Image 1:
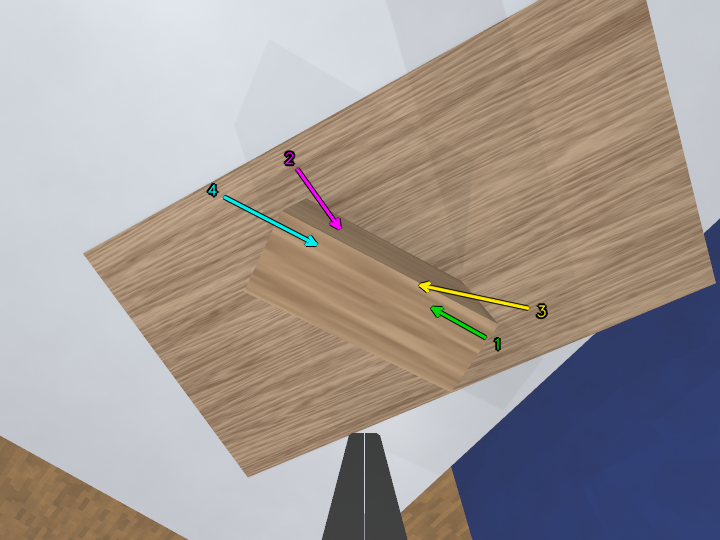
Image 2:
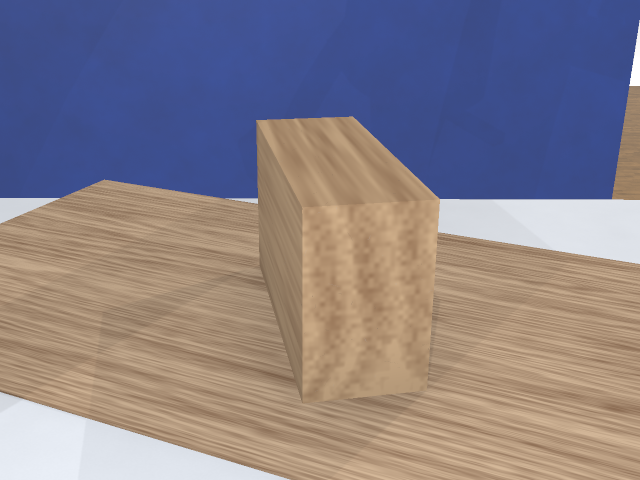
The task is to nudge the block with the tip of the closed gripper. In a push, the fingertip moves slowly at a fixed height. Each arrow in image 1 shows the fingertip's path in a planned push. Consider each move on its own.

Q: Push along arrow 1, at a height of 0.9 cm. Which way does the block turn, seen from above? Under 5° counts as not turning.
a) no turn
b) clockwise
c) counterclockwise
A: a

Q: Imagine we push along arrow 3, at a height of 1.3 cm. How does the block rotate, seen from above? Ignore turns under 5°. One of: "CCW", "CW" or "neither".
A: neither
